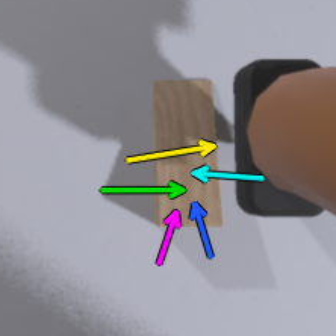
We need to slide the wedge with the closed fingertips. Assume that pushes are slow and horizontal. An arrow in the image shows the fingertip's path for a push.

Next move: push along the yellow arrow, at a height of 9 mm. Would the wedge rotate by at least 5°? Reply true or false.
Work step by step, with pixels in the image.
The push goes from (128, 160) to (213, 146).
In the image, it goes mostly right.
The center of mass is at (185, 171).
The push's line passes above the center of mass.
Pushing right, above the center of mass, turns it clockwise.
Answer: true
